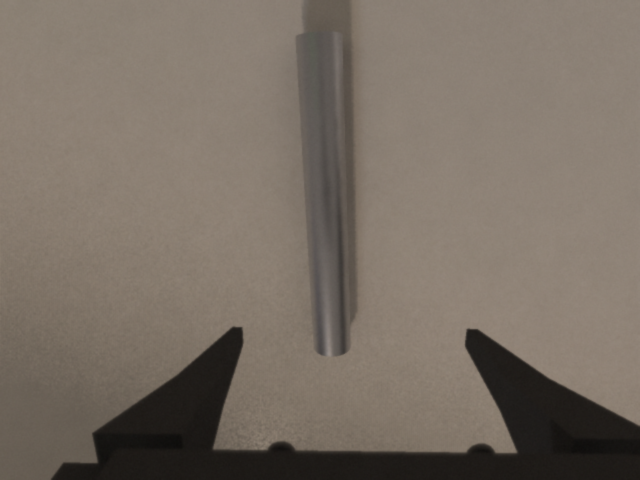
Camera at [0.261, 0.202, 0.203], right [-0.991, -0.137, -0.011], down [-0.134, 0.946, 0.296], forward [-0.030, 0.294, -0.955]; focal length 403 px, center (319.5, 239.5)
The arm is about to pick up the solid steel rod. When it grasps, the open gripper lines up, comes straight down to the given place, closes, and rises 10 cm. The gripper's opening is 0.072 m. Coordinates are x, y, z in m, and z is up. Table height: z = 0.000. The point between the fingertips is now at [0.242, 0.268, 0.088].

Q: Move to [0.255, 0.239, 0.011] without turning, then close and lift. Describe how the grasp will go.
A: It's held firmly, and lifts cleanly.

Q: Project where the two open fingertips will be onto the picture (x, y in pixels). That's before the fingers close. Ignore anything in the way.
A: [250, 197] and [399, 197]

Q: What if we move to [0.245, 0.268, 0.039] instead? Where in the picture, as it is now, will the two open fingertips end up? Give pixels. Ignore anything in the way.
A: [258, 277] and [421, 278]

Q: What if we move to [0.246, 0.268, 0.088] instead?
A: [228, 333] and [451, 335]

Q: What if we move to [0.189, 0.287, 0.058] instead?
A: [380, 353] and [555, 355]

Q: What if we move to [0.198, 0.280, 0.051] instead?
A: [360, 328] and [531, 329]
